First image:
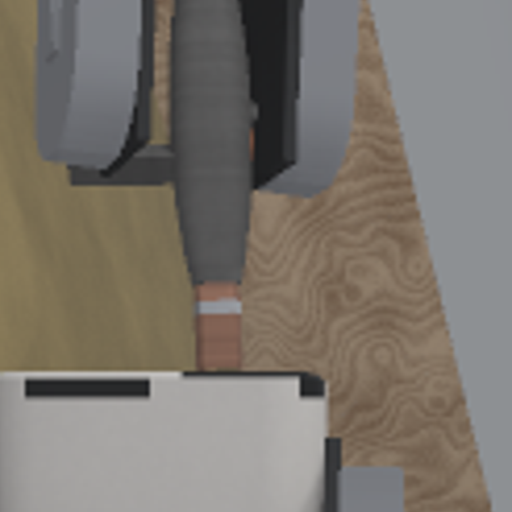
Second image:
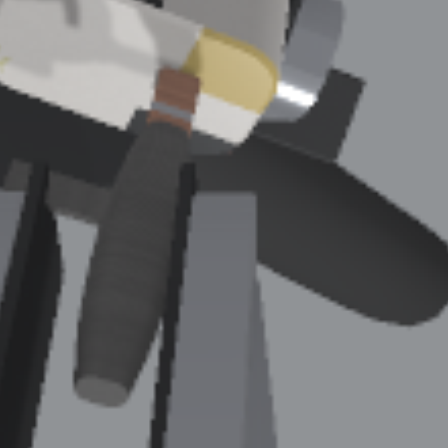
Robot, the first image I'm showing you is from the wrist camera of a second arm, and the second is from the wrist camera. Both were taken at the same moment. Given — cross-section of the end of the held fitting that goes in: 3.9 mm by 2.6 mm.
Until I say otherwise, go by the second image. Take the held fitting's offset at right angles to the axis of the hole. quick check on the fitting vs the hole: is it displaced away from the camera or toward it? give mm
toward the camera, 1.4 mm

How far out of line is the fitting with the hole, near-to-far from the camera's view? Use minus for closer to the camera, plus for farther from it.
-1.4 mm

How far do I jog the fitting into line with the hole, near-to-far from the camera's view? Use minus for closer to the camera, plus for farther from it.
+1.4 mm

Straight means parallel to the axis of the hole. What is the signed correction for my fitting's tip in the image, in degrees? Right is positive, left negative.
-2°

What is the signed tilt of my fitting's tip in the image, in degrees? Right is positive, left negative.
2°

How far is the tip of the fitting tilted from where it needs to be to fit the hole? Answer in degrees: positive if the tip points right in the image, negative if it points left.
+2°
